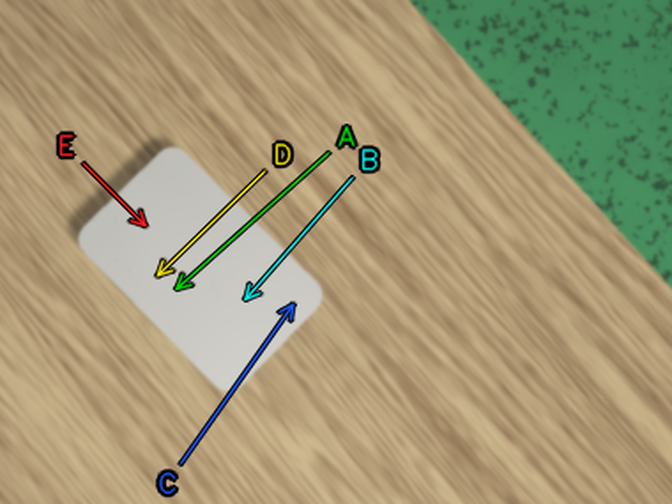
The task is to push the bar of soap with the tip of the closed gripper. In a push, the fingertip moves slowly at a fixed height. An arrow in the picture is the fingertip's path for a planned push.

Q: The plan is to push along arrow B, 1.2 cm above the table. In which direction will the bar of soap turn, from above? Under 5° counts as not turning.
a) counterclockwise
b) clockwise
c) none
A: b
